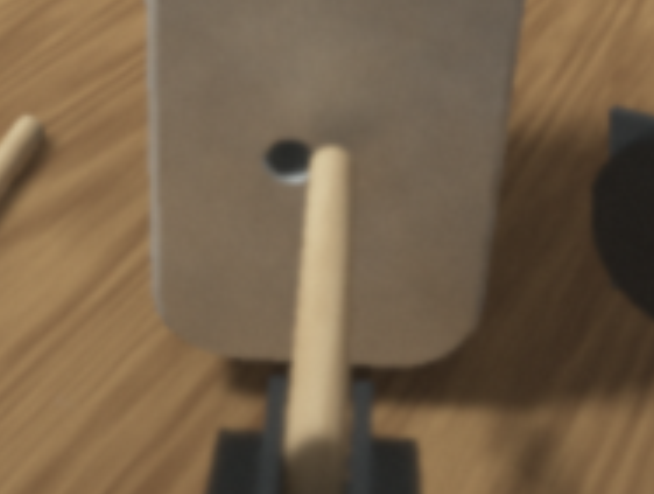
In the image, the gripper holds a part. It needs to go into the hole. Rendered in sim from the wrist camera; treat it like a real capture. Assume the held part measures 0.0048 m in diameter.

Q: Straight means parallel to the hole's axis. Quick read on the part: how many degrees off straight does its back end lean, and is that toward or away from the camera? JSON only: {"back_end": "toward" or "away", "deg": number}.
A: {"back_end": "toward", "deg": 8}

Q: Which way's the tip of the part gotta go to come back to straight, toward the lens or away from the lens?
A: Toward

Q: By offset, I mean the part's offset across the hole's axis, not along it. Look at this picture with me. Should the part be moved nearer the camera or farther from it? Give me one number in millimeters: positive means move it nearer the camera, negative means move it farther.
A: -2.7 mm

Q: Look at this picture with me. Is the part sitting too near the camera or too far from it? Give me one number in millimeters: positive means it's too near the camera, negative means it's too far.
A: +2.7 mm

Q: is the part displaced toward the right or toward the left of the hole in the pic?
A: toward the right
